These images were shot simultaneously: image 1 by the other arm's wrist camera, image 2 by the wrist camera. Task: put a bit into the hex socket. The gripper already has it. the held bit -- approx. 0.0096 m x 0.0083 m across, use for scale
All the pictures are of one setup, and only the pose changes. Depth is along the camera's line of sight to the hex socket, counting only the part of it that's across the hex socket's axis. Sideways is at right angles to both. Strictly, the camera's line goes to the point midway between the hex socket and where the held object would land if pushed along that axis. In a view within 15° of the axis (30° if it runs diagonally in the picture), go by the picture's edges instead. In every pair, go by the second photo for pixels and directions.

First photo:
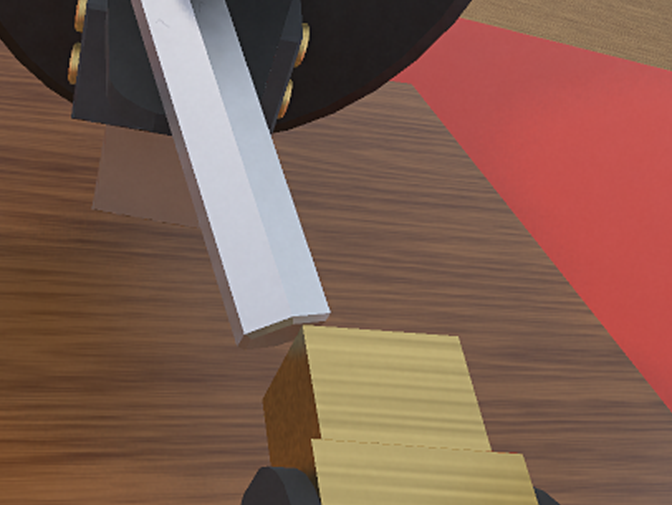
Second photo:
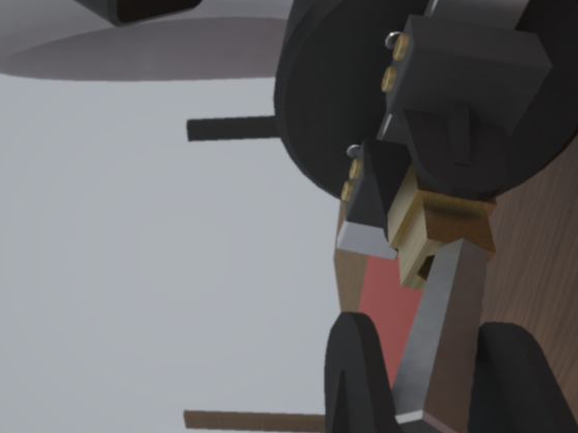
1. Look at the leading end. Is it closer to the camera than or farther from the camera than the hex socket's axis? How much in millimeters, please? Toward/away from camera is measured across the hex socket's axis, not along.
5.6 mm closer
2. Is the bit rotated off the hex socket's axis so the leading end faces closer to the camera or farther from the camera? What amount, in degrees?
24.0 deg farther
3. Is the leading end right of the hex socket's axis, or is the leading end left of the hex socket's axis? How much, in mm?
3.0 mm right

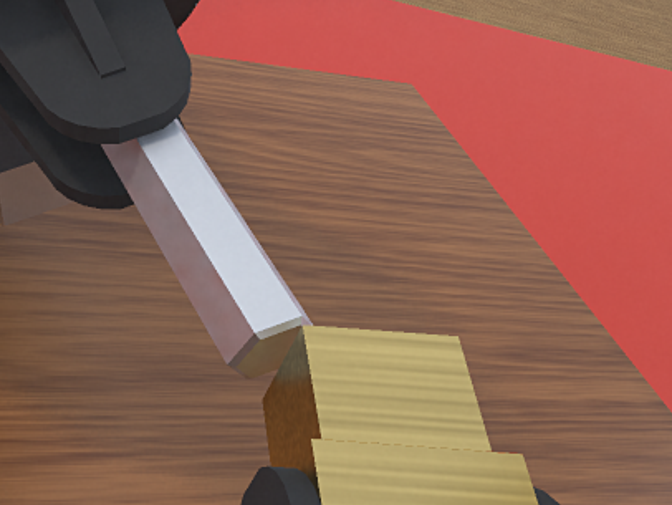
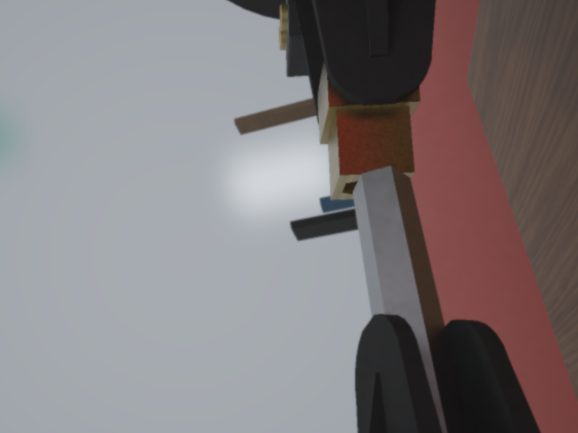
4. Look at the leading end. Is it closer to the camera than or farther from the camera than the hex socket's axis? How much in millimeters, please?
7.0 mm closer
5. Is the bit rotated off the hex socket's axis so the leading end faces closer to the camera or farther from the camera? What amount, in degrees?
21.3 deg farther
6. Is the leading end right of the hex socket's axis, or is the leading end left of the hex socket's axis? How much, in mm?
1.9 mm right

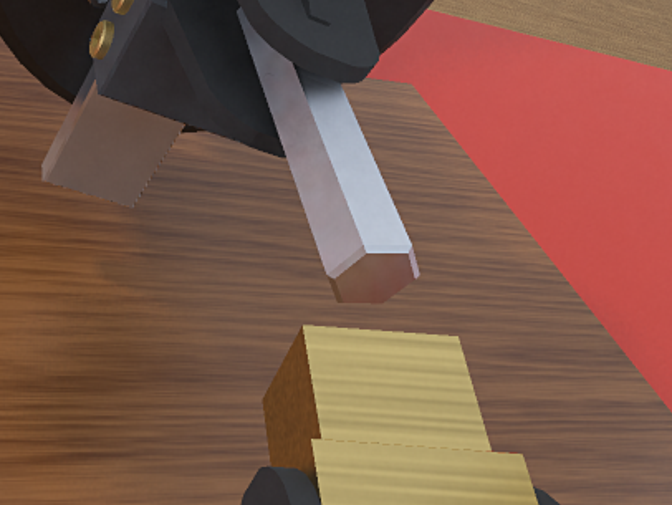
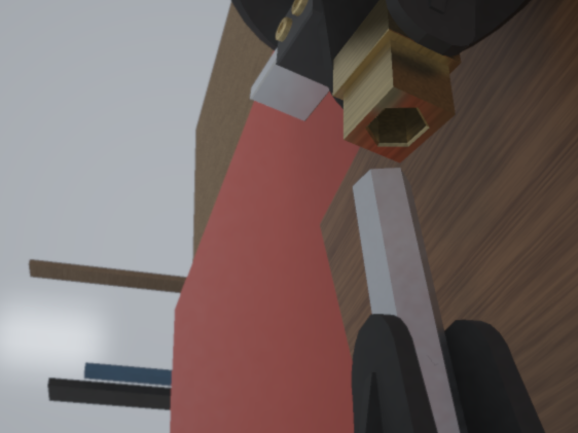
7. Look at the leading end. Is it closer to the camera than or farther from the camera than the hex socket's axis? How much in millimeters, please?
2.0 mm farther
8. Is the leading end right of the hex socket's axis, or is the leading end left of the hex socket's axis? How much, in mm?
3.1 mm left
